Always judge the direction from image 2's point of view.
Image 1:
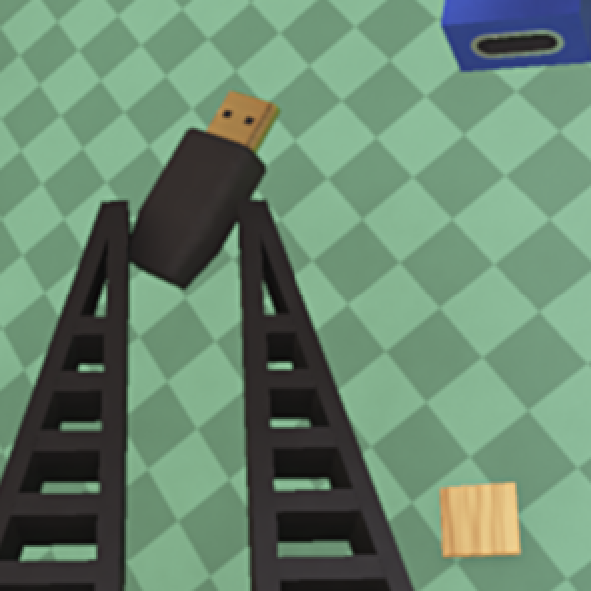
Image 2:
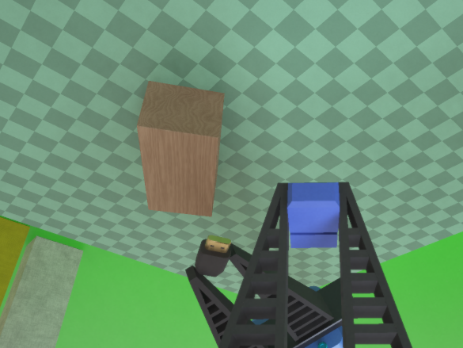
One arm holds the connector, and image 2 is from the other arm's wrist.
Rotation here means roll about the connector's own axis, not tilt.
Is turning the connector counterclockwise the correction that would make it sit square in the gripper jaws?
Yes
